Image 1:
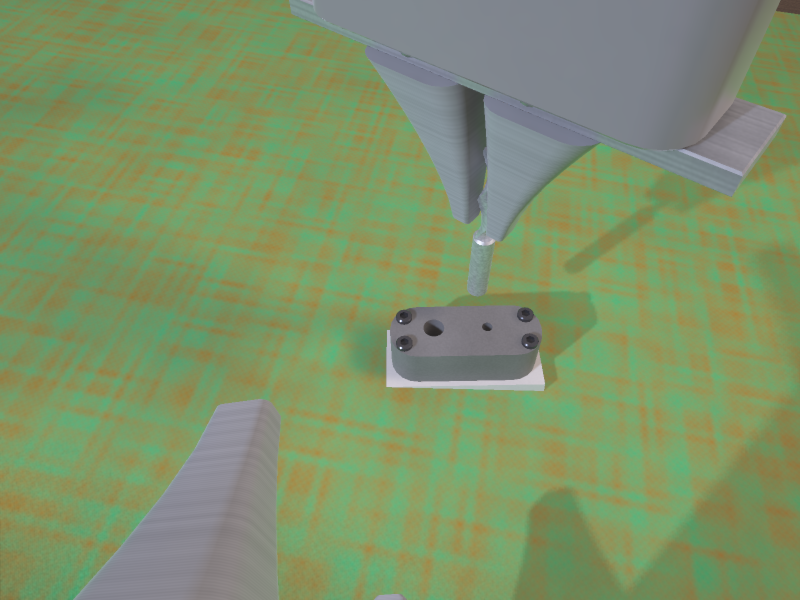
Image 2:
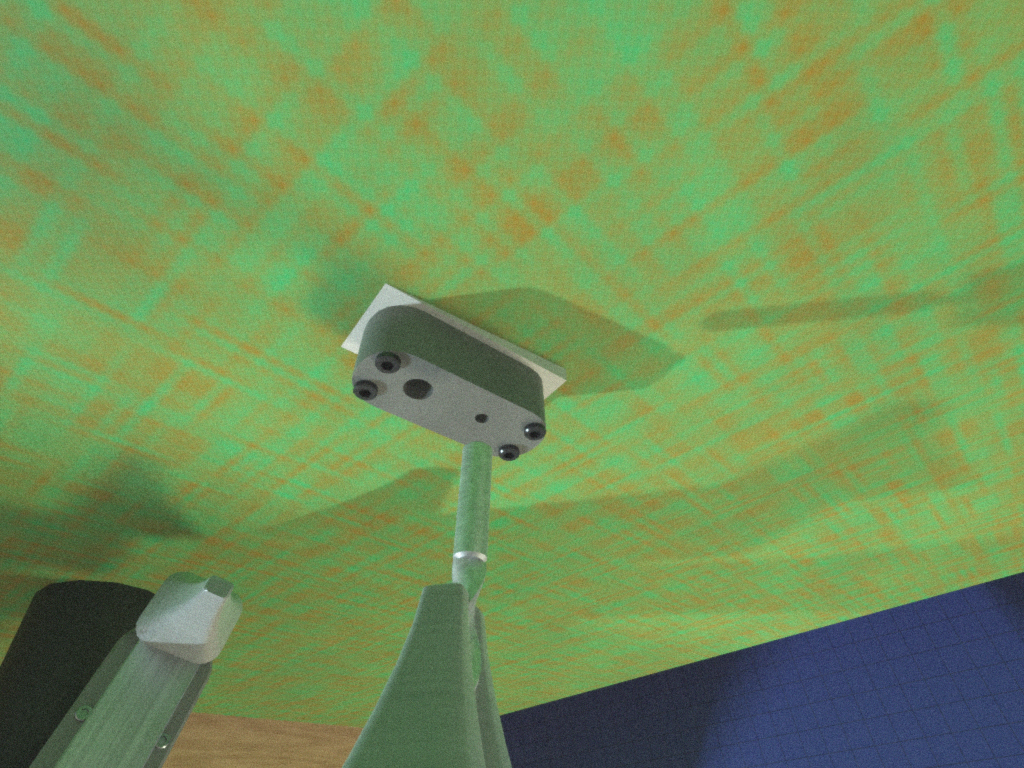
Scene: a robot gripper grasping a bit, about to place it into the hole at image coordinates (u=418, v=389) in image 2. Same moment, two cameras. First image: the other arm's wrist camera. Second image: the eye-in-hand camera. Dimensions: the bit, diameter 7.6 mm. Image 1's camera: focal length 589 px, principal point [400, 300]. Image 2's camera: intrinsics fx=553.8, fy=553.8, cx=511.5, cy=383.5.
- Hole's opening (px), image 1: [433, 327]
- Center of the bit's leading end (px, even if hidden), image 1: [476, 289]
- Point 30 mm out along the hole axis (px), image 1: [435, 277]
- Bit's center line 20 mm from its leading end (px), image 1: [481, 254]
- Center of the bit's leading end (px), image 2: [477, 447]
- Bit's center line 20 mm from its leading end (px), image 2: [472, 519]
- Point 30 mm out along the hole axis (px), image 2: [404, 484]
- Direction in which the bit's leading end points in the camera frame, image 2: [0.02, -0.76, 0.65]
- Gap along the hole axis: 16.0 mm
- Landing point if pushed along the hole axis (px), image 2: [479, 401]
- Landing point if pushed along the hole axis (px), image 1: [473, 315]
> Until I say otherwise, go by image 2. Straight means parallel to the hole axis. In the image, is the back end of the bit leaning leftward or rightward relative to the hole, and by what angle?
Leftward, 2°
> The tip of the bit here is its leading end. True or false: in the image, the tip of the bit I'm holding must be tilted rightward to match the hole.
False
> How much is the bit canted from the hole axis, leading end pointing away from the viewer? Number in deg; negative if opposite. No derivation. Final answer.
-3
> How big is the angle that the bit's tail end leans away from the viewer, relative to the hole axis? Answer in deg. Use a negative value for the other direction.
+3
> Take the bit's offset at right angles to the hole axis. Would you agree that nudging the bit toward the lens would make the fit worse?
No
